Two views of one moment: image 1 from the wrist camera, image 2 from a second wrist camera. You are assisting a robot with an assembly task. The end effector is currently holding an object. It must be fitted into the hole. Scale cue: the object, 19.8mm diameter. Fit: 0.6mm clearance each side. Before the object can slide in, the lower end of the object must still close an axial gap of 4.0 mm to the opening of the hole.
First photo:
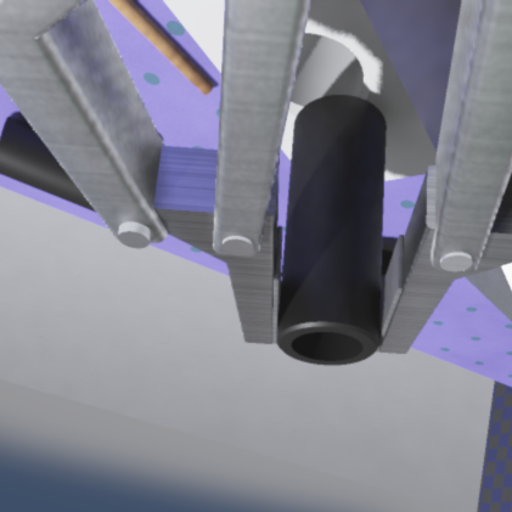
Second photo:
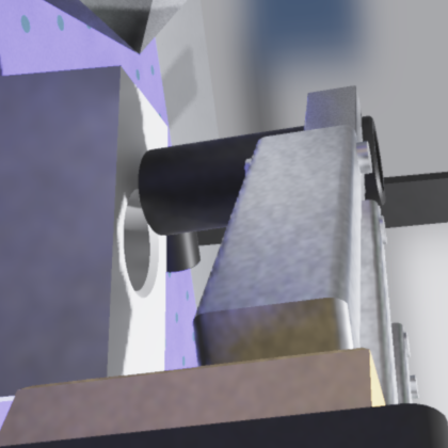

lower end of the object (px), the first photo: (339, 129)
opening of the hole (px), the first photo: (311, 80)
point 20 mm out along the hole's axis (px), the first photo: (293, 165)
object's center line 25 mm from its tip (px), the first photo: (333, 231)
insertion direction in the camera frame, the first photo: [0.19, -0.96, 0.21]
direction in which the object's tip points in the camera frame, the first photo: [0.07, -0.96, 0.28]
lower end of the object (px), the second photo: (158, 192)
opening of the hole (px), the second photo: (142, 242)
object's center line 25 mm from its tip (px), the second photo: (265, 176)
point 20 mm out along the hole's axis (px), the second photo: (232, 234)
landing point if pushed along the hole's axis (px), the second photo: (140, 193)
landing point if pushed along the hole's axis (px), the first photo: (342, 113)
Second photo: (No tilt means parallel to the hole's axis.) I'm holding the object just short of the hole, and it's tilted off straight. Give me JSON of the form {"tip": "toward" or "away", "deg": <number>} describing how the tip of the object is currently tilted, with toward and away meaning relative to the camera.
{"tip": "away", "deg": 7.2}
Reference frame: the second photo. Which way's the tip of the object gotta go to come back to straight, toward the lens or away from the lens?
Toward
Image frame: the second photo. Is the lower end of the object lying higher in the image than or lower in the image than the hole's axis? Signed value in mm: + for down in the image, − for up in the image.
-11
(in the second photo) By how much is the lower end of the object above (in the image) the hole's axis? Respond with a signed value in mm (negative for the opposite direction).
11
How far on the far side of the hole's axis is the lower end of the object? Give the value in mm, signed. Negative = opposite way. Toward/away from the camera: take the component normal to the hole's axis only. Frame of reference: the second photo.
1
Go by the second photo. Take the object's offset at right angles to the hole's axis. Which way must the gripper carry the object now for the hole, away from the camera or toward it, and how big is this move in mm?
Toward the camera, 1 mm.
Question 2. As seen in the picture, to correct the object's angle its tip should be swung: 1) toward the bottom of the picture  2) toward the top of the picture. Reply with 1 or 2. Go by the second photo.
2
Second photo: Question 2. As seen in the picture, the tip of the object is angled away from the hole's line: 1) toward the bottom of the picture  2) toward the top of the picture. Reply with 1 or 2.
1
